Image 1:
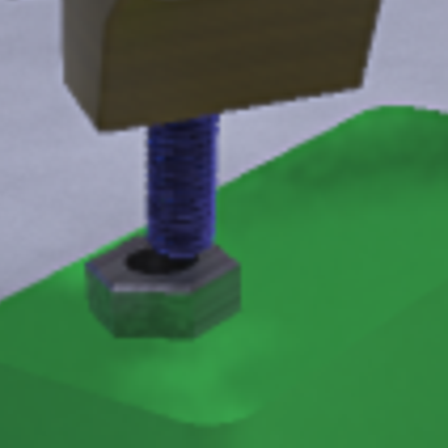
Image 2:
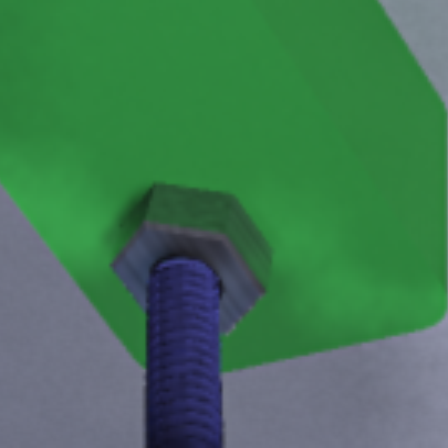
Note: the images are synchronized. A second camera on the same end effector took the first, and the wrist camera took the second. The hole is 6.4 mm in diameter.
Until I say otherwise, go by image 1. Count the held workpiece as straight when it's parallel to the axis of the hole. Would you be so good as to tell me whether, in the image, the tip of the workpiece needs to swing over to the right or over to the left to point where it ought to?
It needs to swing 4° over to the right.

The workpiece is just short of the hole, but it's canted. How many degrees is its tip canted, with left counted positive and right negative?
+4°

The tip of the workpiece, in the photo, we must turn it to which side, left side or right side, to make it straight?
right

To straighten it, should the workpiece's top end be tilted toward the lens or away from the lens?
Away from the lens, 11 degrees.

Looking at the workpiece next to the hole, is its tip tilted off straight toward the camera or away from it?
Its tip is tilted off away from the camera.

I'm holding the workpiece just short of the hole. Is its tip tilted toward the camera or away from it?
Away from the camera.

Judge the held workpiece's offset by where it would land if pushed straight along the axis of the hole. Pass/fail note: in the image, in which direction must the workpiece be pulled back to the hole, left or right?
Left

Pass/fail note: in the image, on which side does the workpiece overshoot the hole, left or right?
Right
